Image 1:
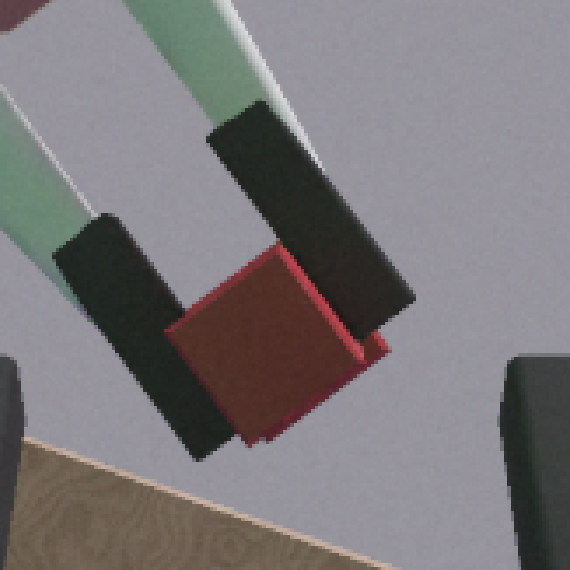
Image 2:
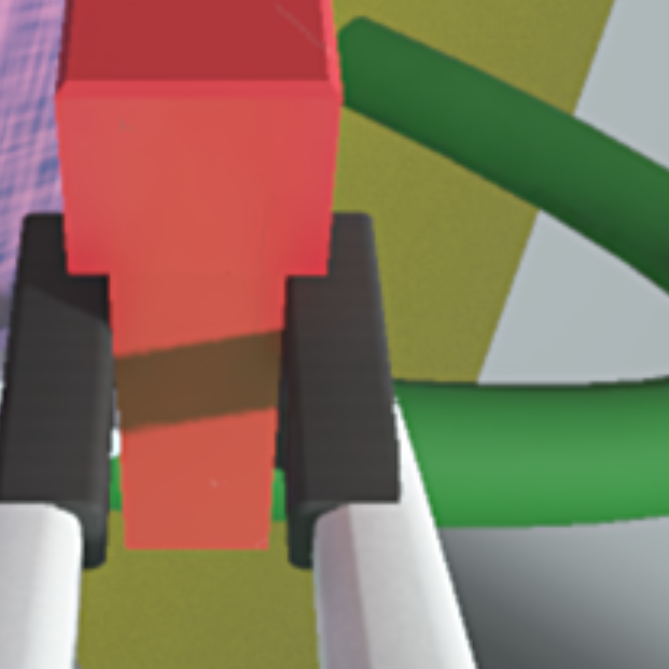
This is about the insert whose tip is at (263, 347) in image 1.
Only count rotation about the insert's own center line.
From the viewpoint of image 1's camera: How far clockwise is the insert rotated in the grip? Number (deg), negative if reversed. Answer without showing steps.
0
